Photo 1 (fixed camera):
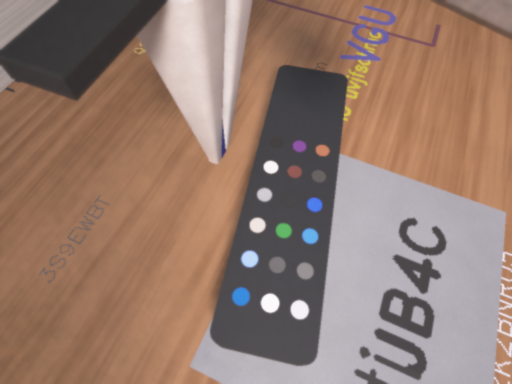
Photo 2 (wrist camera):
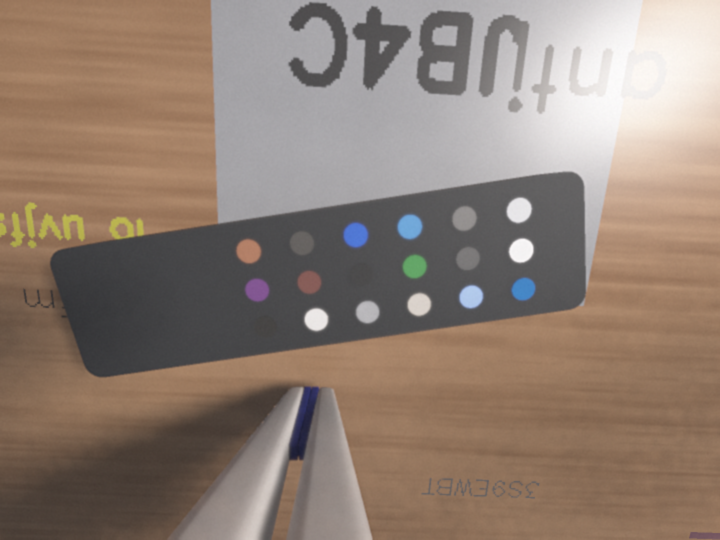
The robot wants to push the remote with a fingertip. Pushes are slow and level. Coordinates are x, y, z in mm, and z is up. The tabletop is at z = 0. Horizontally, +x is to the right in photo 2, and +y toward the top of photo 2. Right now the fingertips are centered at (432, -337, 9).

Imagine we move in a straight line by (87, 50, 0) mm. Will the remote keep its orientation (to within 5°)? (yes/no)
no
